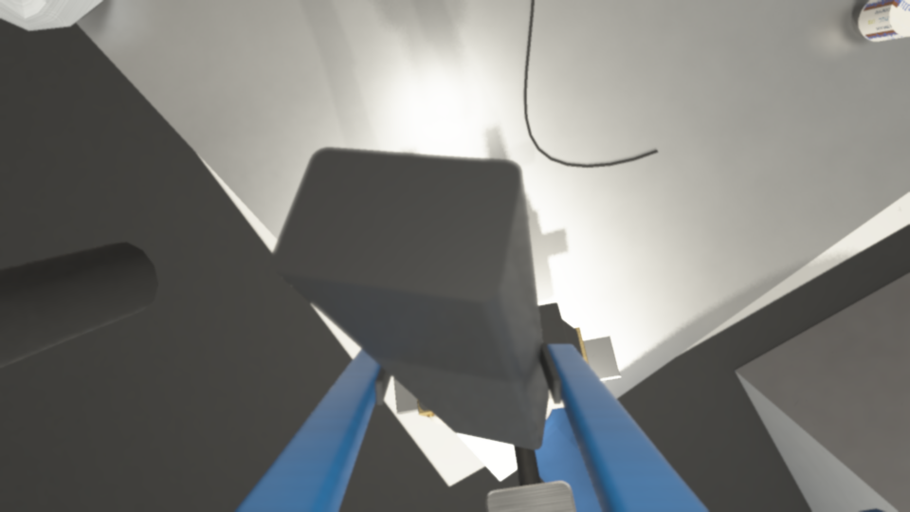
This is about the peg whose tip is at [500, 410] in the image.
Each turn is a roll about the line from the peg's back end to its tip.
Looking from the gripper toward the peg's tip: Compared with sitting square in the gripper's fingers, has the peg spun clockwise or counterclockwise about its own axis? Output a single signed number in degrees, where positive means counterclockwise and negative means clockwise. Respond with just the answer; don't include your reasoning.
-13
